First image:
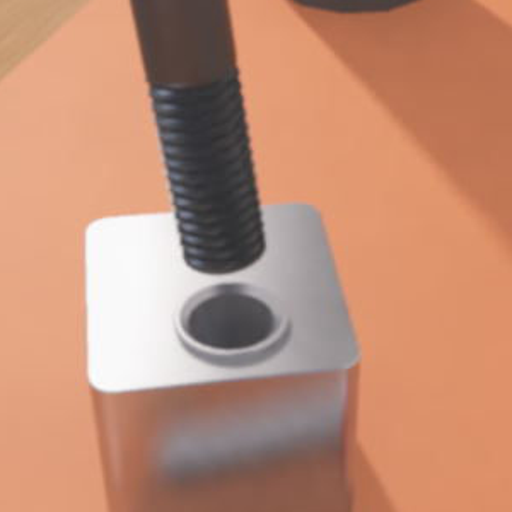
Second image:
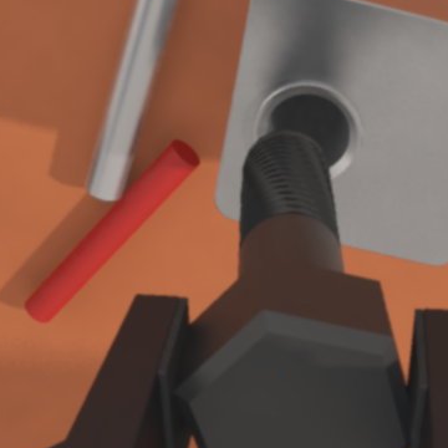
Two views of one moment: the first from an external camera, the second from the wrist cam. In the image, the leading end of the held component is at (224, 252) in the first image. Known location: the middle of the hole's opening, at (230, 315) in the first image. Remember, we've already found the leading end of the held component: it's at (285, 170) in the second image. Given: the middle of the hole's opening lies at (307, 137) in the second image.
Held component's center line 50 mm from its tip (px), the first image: (188, 49)
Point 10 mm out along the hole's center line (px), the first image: (229, 282)
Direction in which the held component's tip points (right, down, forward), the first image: [0.12, 0.82, 0.56]
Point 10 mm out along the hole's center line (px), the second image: (304, 155)
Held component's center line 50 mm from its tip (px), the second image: (291, 270)
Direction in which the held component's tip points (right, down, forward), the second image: [-0.04, -0.53, 0.85]
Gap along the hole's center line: 22.3 mm
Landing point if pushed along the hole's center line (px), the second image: (292, 130)
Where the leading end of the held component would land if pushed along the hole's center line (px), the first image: (228, 326)
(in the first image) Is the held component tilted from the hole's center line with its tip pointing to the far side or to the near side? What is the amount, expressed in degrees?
Near side, 4.0°
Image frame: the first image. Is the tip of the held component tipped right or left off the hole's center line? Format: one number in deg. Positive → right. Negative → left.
+6.4
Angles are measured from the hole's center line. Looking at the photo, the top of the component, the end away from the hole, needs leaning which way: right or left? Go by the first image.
right
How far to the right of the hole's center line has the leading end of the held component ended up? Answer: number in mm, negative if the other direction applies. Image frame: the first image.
-0.8
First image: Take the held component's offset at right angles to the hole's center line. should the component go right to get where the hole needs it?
yes
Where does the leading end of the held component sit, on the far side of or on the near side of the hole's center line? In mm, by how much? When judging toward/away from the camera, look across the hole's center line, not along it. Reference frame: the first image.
Near side, 4.0 mm
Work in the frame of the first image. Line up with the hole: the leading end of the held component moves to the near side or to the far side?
Far side
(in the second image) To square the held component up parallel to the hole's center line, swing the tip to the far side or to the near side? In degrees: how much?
Near side, 5.8°
